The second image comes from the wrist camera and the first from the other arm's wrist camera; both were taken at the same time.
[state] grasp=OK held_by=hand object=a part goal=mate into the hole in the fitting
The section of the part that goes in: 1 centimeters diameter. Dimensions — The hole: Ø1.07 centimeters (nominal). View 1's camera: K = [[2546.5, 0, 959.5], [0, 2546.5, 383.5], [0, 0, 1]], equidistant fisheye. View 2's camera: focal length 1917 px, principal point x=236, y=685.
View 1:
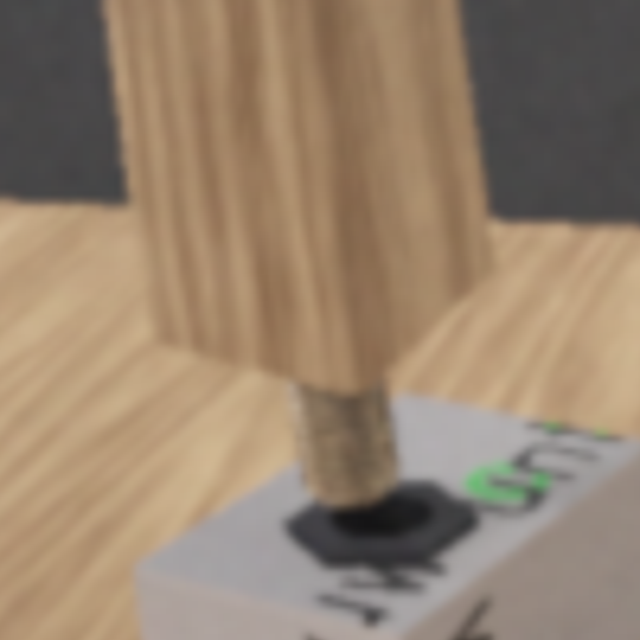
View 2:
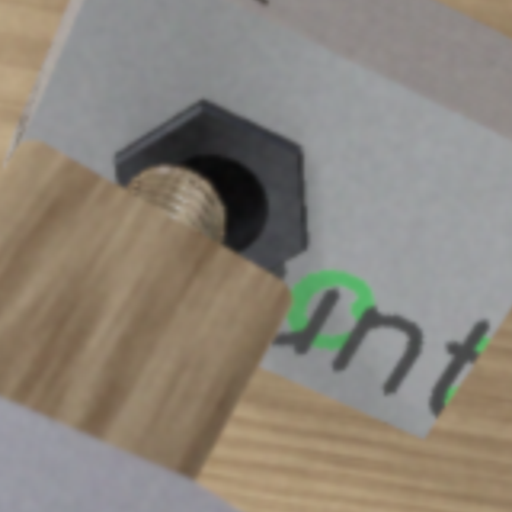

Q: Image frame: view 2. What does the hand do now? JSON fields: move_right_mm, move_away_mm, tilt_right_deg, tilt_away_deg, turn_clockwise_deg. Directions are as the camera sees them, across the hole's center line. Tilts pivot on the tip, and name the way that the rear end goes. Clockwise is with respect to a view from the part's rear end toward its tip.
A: {"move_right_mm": 3.3, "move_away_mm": 1.6, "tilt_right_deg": 11, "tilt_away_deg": 0, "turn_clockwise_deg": 0}
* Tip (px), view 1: x=351, y=478
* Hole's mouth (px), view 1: x=381, y=515
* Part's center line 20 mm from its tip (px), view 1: x=324, y=305
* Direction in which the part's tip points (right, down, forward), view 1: [0.00, 0.83, 0.56]
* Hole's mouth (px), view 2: x=211, y=207
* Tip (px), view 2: x=174, y=215
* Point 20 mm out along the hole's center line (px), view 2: x=195, y=323
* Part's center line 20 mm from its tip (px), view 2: x=106, y=325
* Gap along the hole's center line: 5.4 mm
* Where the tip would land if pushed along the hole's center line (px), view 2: x=179, y=185
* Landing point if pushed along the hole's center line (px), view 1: x=356, y=528
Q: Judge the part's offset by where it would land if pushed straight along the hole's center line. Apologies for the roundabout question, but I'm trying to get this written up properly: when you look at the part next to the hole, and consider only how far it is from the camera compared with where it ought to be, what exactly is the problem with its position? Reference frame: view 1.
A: It's too close to the camera
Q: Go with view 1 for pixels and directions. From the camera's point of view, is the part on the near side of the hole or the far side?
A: The near side.
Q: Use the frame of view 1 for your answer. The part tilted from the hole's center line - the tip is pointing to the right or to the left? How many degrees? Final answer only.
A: 4° right
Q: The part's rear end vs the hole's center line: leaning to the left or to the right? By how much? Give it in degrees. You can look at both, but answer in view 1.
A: 4° left
